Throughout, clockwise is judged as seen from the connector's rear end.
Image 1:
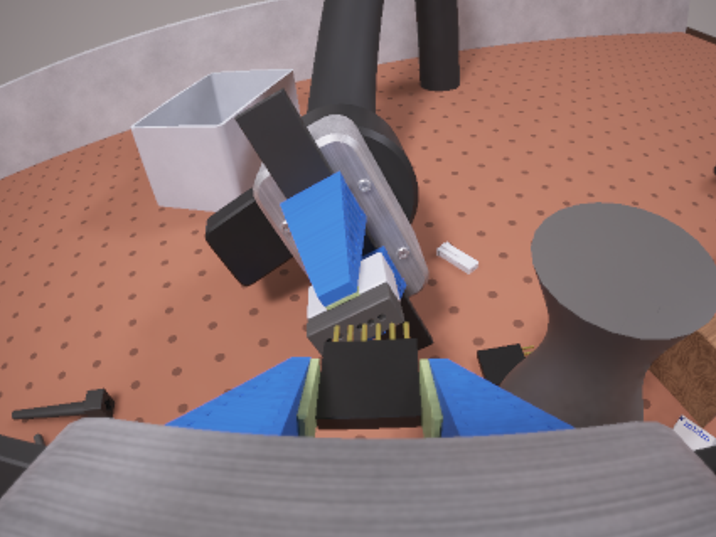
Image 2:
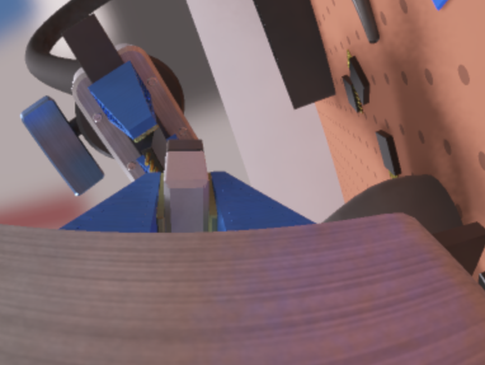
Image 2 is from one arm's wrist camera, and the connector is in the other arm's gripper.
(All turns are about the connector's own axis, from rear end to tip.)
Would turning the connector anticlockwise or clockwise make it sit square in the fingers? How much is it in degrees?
5° clockwise
